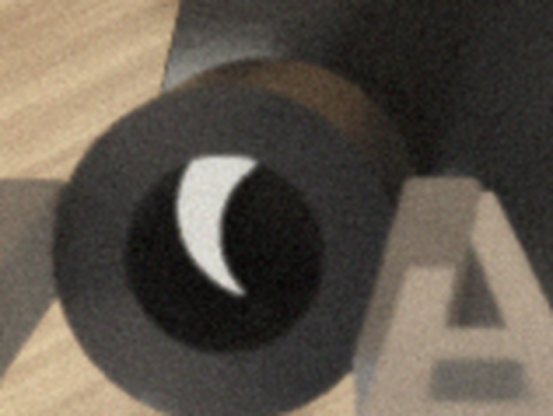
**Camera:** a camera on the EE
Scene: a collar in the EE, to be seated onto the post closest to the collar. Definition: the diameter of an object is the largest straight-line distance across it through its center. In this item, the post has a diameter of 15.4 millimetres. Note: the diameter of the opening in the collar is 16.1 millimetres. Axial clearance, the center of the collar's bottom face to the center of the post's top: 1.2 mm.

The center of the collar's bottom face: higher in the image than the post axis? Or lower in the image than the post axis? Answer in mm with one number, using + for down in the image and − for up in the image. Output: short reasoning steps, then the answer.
Leading end at (267, 209), post at (302, 234)
Gap along the axis ≈ 1.2 mm
Pushed straight on, it lands at (270, 206)
Its miss has a component of 28.2 px up in the image
Scale that way ≈ 10.88 px/mm
Offset = 28.2 / 10.88 = 2.6 mm
Answer: -2.6

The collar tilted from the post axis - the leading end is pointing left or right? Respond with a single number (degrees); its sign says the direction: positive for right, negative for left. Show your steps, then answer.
Leading end at (267, 209)
10 mm back along its center line: (239, 239)
If it were straight, that would be at (240, 238)
The difference has a component of 0.4 px left
At about 12.0 px/mm, that's 0.4 / 12.0 = 0.0 mm
Its rear end leans asin(0.0 / 10) = 0° that way
Answer: 0

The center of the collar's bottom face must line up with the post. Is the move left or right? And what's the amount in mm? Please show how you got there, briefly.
Leading end at (267, 209), post at (302, 234)
Gap along the axis ≈ 1.2 mm
Pushed straight on, it lands at (270, 206)
Its miss has a component of 31.4 px left
Scale that way ≈ 11.0 px/mm
Offset = 31.4 / 11.0 = 2.9 mm
Answer: Right, 2.9 mm
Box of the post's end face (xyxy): [218, 151, 386, 317]
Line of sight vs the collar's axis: 19°
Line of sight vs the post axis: 19°
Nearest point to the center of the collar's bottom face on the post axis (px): (299, 238)
